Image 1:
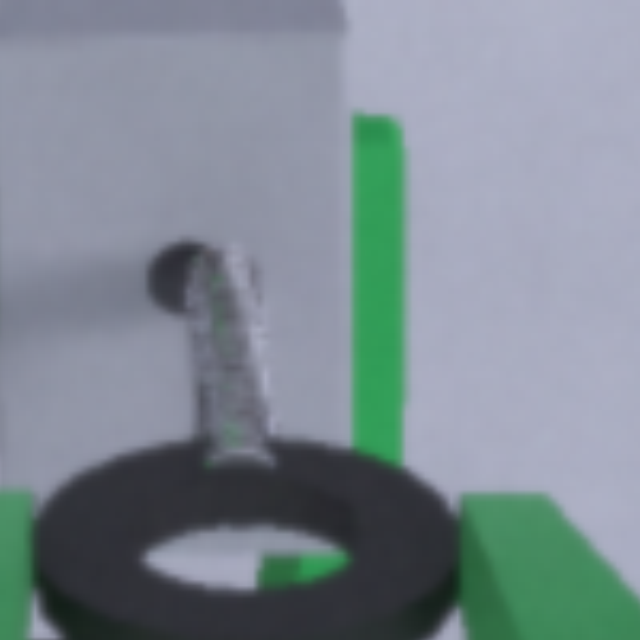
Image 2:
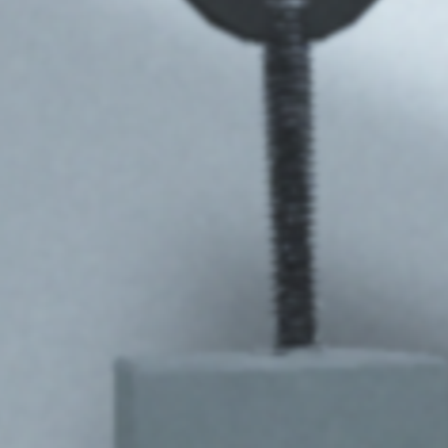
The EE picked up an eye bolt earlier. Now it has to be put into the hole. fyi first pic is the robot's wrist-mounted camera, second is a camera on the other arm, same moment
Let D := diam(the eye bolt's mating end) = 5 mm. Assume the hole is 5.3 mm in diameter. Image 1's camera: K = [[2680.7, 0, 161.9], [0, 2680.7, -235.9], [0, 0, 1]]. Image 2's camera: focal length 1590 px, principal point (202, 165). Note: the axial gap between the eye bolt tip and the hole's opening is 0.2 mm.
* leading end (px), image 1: (223, 277)
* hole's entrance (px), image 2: (269, 355)
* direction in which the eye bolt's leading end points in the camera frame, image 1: [-0.01, -0.19, 0.98]
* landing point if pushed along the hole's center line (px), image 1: (223, 277)
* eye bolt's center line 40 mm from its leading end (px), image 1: (247, 576)
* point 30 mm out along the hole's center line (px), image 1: (194, 487)
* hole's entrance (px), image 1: (186, 279)
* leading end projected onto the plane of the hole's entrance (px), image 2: (296, 354)
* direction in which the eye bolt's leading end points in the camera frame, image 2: [0.03, 1.00, -0.09]
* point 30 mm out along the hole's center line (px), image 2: (257, 12)
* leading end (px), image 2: (296, 352)
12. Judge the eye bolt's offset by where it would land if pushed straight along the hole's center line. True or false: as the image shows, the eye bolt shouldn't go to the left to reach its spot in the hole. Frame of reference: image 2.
False
